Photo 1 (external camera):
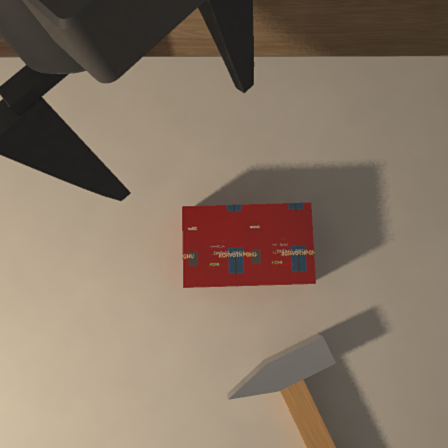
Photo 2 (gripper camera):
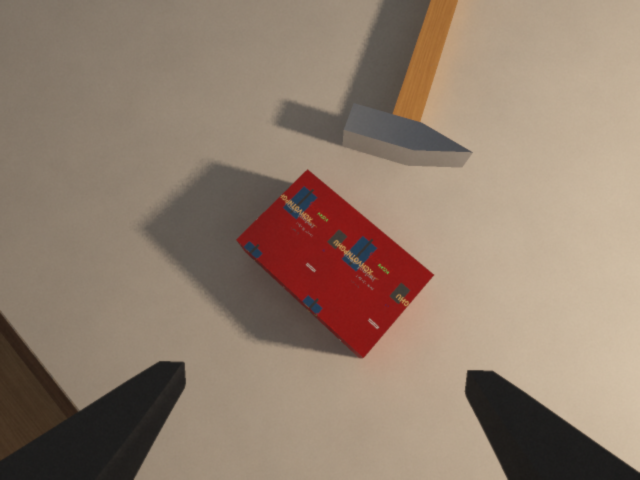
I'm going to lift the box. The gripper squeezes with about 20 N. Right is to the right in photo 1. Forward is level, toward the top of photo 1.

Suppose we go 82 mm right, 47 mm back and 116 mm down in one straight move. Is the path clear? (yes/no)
no
